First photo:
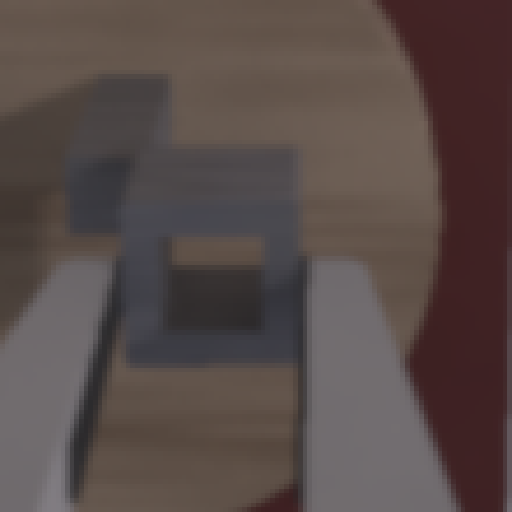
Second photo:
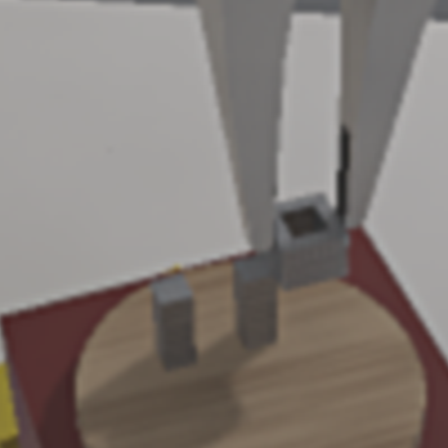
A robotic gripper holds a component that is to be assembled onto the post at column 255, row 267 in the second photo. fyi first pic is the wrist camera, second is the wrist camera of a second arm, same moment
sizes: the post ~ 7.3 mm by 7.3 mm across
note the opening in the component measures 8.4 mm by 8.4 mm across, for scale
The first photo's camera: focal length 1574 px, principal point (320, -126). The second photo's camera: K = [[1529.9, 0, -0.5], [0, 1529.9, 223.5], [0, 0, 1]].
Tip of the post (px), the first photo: (107, 196)
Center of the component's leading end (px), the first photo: (218, 221)
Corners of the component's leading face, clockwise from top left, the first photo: (134, 145), (300, 144), (300, 296), (138, 297)
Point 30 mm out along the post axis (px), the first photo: (51, 370)
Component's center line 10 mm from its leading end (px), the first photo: (212, 273)
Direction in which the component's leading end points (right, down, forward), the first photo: [-0.01, -0.21, 0.98]
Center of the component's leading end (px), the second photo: (302, 262)
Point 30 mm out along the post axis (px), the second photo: (254, 162)
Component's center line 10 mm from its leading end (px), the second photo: (303, 228)
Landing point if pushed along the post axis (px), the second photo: (302, 263)
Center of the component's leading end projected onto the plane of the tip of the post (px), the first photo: (218, 220)

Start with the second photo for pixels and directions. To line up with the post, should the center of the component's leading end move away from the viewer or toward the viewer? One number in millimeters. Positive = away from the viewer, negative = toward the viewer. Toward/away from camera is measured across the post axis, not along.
-1

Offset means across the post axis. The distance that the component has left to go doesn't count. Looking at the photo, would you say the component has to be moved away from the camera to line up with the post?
No

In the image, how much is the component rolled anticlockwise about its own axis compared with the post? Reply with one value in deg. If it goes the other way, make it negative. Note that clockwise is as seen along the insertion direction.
0
